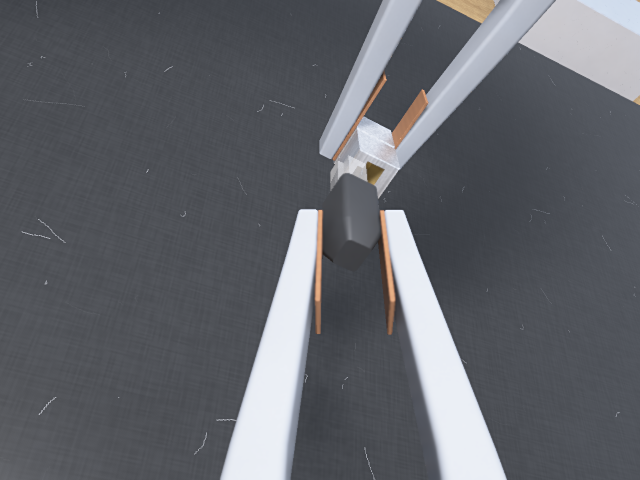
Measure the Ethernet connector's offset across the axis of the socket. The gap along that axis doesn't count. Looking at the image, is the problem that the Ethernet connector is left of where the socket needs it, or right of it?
It's left of it.
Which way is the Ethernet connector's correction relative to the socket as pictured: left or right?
Right
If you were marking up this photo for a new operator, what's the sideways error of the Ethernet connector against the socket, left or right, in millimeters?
Left, 6.4 mm
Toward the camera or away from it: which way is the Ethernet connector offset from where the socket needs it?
Toward
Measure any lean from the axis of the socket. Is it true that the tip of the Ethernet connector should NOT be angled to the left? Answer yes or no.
no
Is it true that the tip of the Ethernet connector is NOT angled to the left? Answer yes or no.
yes
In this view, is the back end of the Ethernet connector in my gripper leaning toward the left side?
Yes
